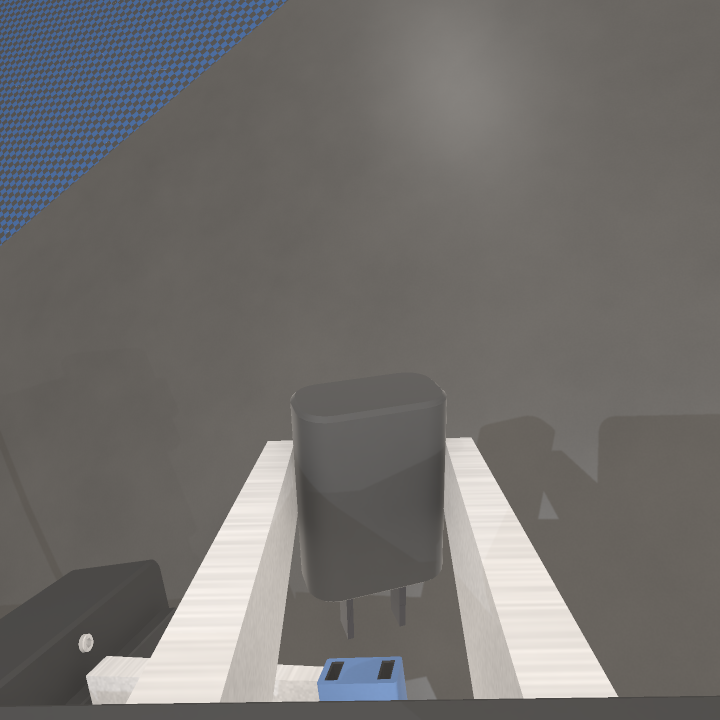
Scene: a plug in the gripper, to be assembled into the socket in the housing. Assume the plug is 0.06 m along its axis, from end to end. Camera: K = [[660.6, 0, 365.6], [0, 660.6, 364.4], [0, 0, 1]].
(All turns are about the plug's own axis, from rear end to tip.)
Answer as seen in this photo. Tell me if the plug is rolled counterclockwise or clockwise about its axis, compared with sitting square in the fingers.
counterclockwise

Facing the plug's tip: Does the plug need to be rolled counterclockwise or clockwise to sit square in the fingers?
counterclockwise

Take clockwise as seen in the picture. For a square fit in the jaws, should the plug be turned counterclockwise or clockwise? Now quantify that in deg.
clockwise, 18 degrees
